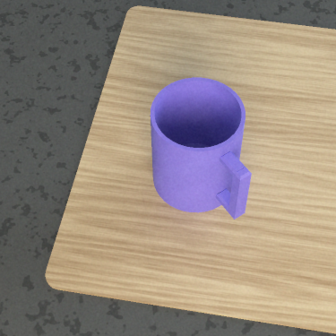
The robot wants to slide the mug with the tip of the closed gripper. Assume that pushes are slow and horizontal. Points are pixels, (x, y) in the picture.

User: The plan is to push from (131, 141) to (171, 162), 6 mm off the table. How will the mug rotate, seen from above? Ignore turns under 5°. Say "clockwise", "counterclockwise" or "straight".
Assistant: straight
